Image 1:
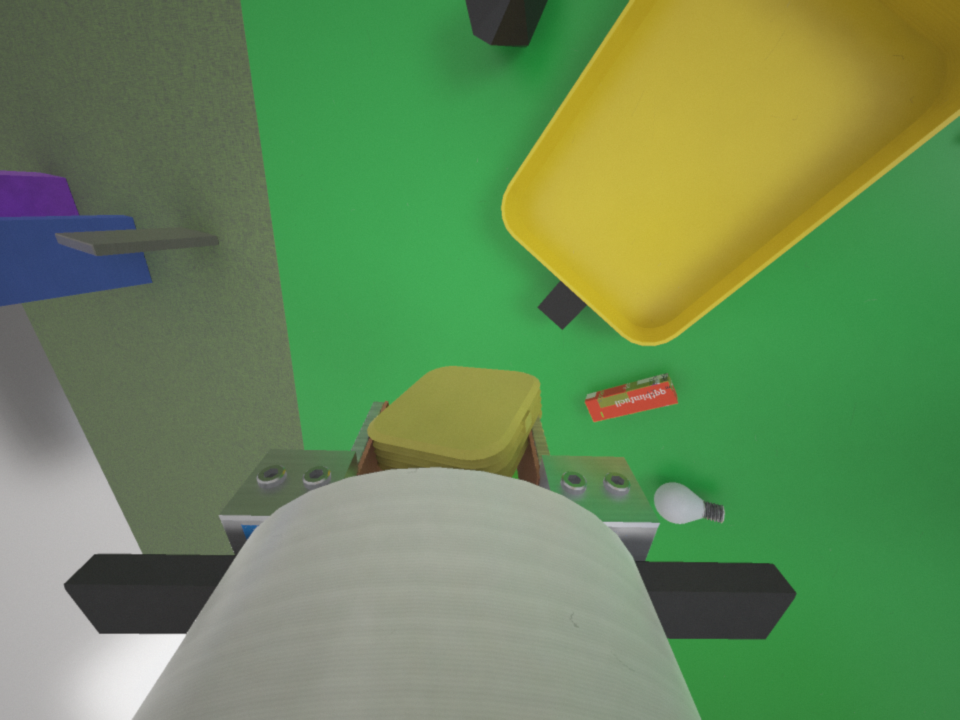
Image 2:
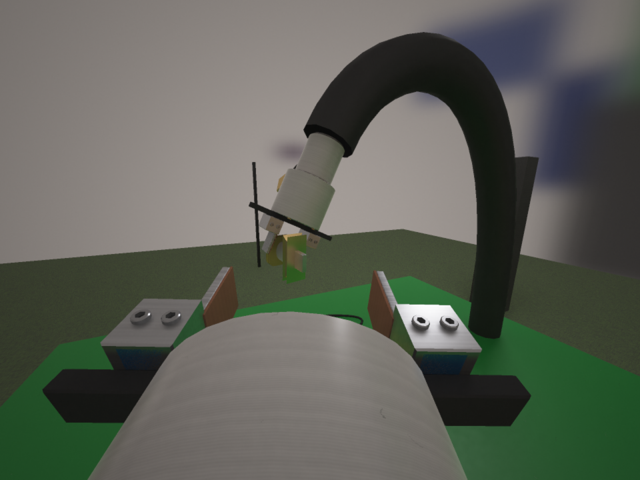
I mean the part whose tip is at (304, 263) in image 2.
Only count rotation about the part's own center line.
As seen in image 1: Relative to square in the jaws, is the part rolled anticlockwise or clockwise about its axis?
clockwise

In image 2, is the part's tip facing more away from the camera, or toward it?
toward

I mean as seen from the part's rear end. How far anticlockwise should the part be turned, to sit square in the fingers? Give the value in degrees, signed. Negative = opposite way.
25
